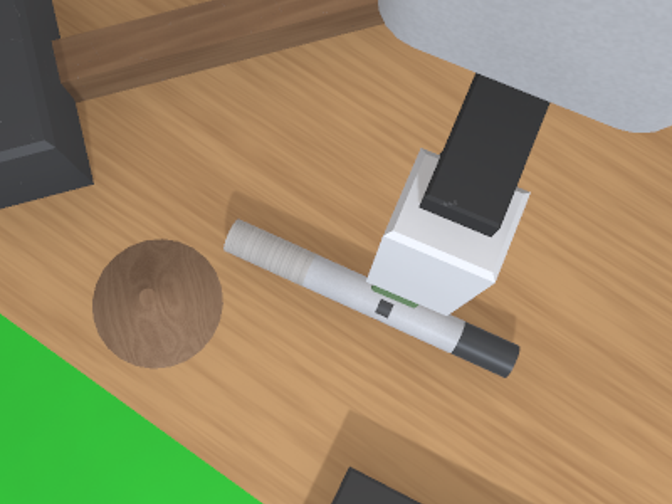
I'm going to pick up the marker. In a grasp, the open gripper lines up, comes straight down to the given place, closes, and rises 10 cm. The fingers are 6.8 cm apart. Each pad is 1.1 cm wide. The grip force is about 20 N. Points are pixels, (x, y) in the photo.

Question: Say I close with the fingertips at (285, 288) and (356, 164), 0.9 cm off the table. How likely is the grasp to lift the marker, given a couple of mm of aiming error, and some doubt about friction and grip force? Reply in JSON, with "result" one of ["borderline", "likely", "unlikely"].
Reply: {"result": "borderline"}
